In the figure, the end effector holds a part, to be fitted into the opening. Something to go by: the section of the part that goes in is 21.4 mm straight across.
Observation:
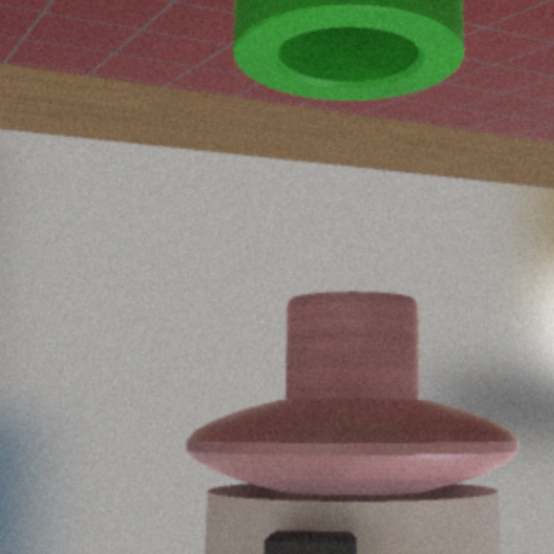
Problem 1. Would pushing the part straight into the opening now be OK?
Yes. It's lined up and straight, so slide it straight in.

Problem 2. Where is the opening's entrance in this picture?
(348, 60)

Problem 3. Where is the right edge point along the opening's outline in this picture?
(418, 60)

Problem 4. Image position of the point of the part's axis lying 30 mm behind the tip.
(352, 493)

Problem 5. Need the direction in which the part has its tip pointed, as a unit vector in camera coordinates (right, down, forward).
[0.00, -0.97, 0.24]

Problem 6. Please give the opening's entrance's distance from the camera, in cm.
15.4 cm

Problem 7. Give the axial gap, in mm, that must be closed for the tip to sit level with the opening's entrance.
42.1 mm

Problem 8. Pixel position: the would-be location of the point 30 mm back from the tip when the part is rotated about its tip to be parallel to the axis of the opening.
(352, 493)

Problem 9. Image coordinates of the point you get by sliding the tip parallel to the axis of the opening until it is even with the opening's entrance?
(352, 60)

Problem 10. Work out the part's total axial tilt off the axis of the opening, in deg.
0°
